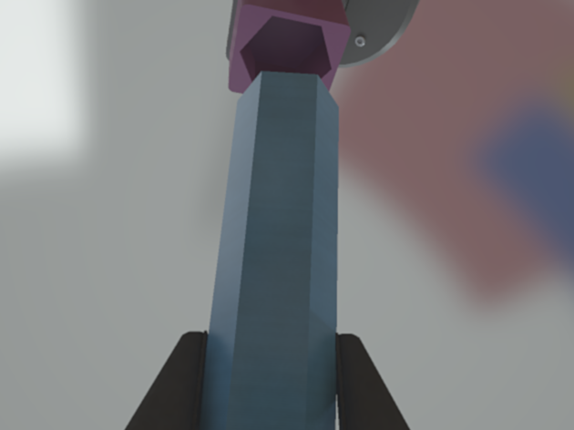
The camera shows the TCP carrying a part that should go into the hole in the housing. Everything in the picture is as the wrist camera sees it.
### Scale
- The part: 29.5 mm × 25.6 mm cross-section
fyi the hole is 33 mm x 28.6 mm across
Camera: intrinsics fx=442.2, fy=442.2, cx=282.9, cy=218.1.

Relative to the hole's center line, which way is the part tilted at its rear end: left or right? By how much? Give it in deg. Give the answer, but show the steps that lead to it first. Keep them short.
Leading end at (288, 103)
50 mm back along its center line: (277, 269)
If it were straight, that would be at (301, 242)
The difference has a component of 29.2 px left
At about 4.33 px/mm, that's 29.2 / 4.33 = 6.7 mm
Its rear end leans asin(6.7 / 50) = 8° that way, so its leading end points right
Answer: 8° left
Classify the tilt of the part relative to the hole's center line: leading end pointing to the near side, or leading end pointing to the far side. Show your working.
If it were straight, the part would be seen about 36° from end-on
It's seen about 52° from end-on
Its rear end leans 52 - 36 = 16° to the far side, so its leading end points to the near side
Answer: near side
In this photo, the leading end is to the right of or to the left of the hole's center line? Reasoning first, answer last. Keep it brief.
Leading end at (288, 103), hole at (286, 60)
Gap along the axis ≈ 32.7 mm
Pushed straight in, it lands at (282, 45)
Its miss has a component of 2.7 px left
Scale that way ≈ 2.93 px/mm
Offset = 2.7 / 2.93 = 0.9 mm
Answer: left
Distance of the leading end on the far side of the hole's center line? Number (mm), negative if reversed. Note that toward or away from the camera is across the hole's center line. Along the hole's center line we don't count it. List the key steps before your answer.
Leading end at (288, 103), hole at (286, 60)
Gap along the axis ≈ 32.7 mm
Pushed straight in, it lands at (282, 45)
Its miss has a component of 15.3 px to the near side
Scale that way ≈ 2.71 px/mm
Offset = 15.3 / 2.71 = 5.6 mm
Answer: -5.6
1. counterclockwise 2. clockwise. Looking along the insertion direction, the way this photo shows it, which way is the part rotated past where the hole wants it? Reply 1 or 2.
1
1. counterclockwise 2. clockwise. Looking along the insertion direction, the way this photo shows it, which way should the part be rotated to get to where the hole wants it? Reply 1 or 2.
2
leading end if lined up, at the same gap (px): (292, 119)
